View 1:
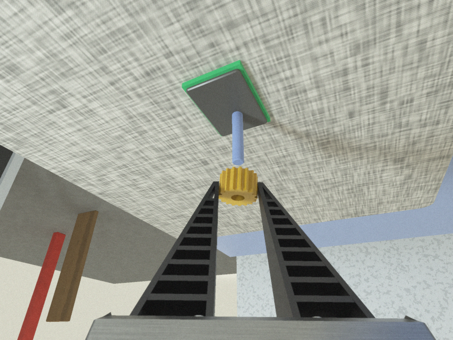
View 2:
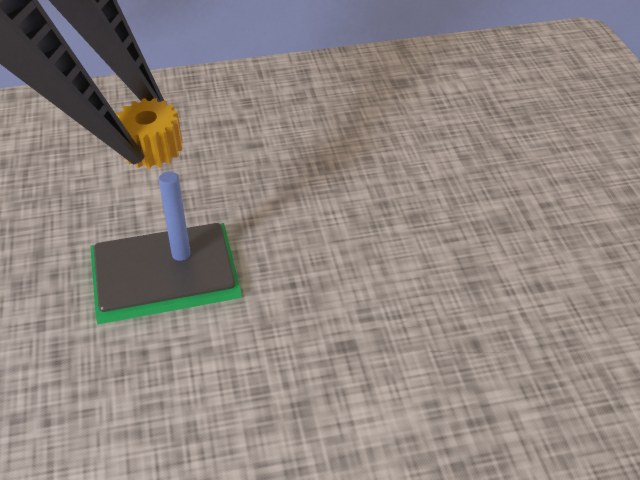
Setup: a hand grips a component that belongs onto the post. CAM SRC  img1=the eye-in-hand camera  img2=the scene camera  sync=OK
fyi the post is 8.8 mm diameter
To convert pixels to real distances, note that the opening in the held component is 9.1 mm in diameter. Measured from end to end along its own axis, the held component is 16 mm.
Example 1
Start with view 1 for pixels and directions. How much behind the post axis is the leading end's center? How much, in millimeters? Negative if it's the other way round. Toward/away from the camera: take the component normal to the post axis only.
-5.2

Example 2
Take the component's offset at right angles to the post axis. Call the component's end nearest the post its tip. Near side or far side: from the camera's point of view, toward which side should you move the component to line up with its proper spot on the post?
Far side

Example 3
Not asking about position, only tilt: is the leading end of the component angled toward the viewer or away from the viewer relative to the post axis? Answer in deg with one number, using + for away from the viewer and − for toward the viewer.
0.0
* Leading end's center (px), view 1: [238, 176]
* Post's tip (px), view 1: [238, 162]
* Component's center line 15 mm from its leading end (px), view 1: [237, 196]
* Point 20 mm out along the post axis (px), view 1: [238, 186]
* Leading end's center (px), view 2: [152, 148]
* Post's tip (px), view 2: [168, 177]
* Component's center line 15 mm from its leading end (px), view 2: [146, 120]
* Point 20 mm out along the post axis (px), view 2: [162, 139]
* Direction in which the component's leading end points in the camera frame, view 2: [0.02, 0.69, 0.72]
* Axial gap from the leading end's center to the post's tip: 14.8 mm
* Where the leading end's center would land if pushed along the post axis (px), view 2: [157, 175]
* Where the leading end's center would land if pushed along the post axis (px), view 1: [238, 158]
